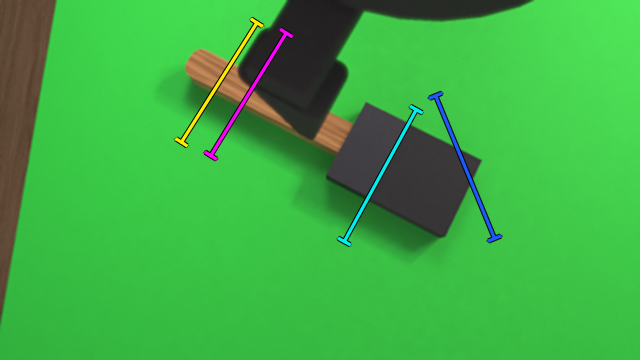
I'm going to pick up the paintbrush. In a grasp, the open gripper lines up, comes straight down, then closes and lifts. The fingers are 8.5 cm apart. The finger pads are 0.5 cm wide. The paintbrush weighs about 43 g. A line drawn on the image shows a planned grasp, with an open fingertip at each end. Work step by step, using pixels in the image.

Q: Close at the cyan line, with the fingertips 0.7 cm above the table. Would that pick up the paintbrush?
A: Open fingertips: (344, 241) and (416, 109)
Way in: clear.
The fingers overlap it by 0.6 cm from their tips.
Width at the pads: 4.7 cm
Once gripped, the pads press on it head-on.
Weight: about 43 g
Center of mass: (349, 142), 2.4 cm horizontally from the middle of where it's gripped
The pads can hold that.
Answer: Yes
